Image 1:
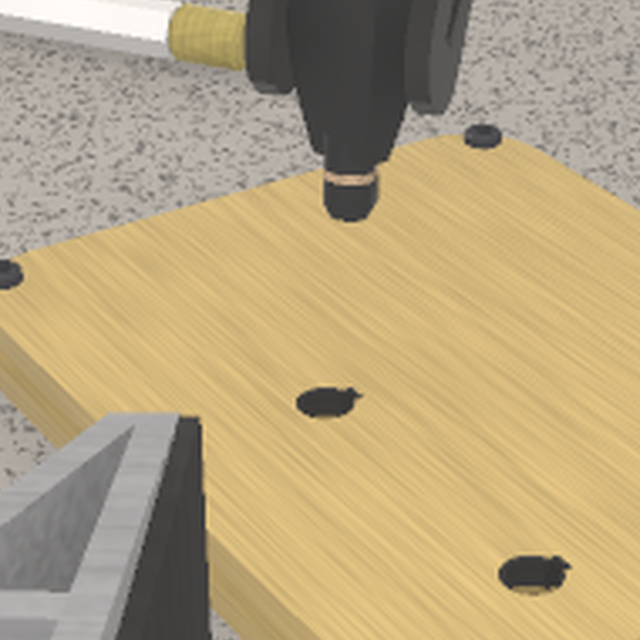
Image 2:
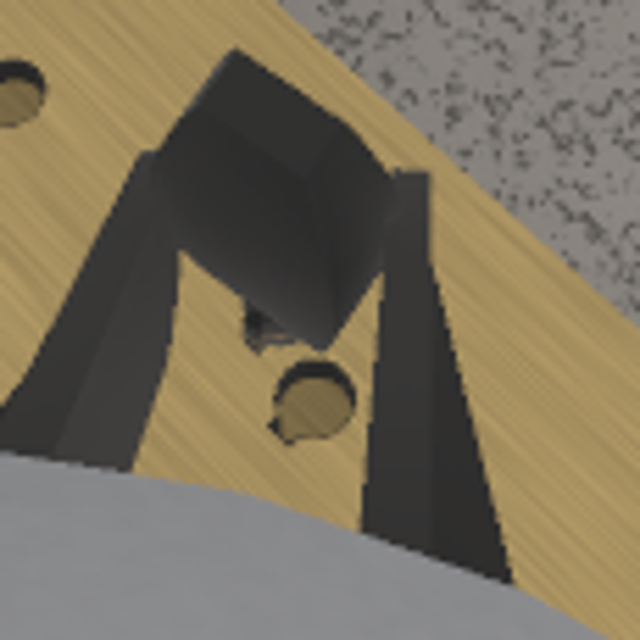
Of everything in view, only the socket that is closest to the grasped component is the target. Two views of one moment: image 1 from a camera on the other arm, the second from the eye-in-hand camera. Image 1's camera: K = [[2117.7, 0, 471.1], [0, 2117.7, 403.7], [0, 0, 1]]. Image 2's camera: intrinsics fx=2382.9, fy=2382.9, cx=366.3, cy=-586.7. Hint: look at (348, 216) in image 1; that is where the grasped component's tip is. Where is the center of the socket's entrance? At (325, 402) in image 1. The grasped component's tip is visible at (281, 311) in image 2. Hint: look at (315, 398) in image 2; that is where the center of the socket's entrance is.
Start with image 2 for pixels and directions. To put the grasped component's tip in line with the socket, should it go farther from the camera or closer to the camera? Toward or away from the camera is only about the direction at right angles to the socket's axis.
Farther
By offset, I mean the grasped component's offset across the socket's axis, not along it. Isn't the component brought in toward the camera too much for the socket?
Yes
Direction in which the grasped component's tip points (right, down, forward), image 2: [-0.02, 0.54, 0.84]
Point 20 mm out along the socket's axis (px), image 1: (323, 262)
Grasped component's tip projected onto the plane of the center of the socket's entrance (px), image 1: (350, 395)
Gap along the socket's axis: 25.3 mm
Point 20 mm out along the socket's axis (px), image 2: (314, 308)
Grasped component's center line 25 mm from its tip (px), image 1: (354, 8)
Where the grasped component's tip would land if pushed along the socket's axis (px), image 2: (285, 425)
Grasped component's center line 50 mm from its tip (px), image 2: (271, 139)
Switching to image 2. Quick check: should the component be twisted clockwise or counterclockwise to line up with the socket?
clockwise
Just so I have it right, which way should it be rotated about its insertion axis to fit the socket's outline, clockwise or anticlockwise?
Clockwise
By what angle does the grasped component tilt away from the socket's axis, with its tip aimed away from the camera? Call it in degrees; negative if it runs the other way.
10
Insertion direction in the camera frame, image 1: [-0.02, 0.84, 0.53]
